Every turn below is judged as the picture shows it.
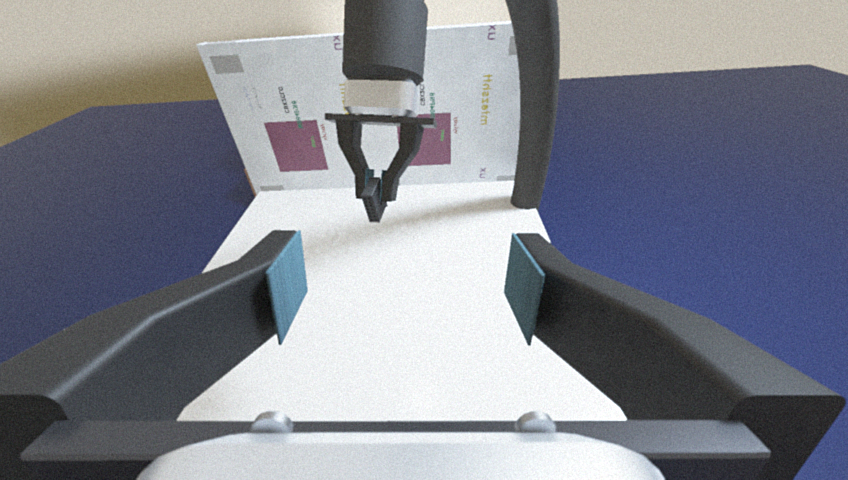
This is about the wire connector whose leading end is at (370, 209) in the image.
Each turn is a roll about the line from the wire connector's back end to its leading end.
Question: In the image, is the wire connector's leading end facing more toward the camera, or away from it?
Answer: Toward
